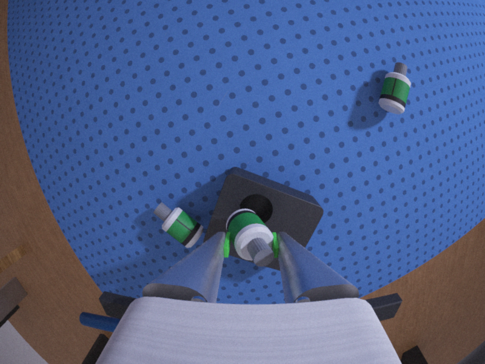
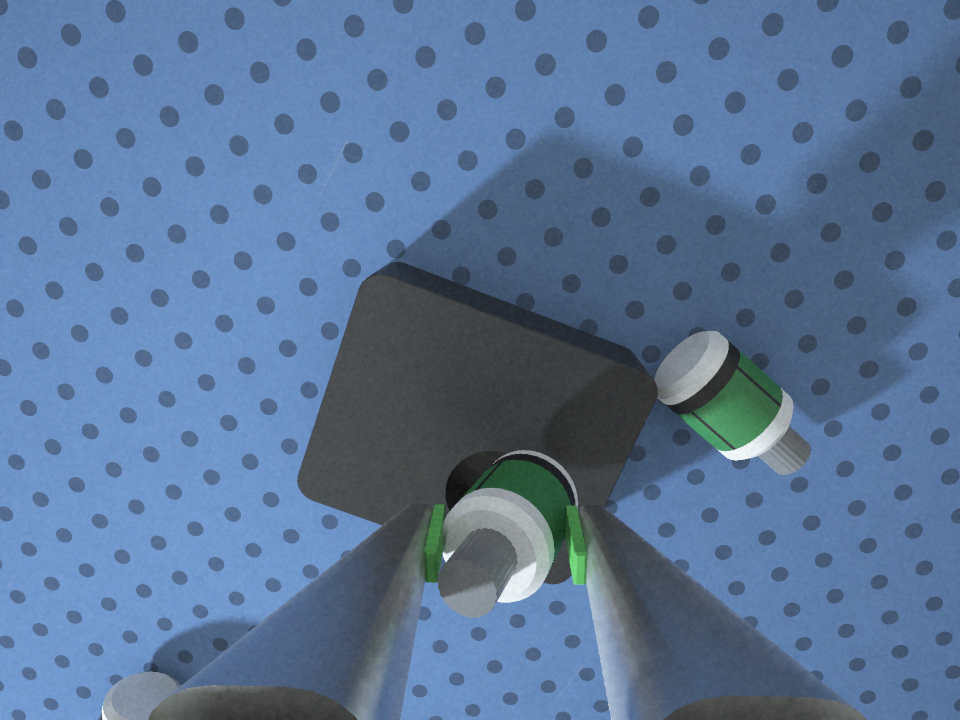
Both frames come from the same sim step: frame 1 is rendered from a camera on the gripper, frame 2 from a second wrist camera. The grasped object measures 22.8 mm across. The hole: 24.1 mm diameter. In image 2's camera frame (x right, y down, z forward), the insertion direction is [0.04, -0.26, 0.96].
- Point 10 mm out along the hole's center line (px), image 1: (256, 215)
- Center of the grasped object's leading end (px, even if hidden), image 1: (241, 223)
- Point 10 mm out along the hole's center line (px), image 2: (491, 514)
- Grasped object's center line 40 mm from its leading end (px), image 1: (263, 256)
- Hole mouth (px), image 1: (255, 210)
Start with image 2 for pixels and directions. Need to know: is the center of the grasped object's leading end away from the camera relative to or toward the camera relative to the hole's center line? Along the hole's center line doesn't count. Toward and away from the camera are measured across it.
Toward
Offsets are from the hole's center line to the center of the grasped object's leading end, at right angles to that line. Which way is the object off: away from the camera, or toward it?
toward
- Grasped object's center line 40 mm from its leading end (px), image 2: (469, 583)
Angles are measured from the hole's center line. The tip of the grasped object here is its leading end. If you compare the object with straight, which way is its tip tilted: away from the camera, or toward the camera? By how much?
Away from the camera, 3 degrees
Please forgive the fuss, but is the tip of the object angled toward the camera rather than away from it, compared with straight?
No
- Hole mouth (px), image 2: (492, 494)
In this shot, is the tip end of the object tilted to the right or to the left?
It's tilted to the right.
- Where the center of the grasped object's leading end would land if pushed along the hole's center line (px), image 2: (530, 475)
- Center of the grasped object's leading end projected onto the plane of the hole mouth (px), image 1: (242, 217)
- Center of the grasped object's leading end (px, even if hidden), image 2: (532, 492)
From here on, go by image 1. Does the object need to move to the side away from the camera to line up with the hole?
No
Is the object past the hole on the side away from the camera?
Yes
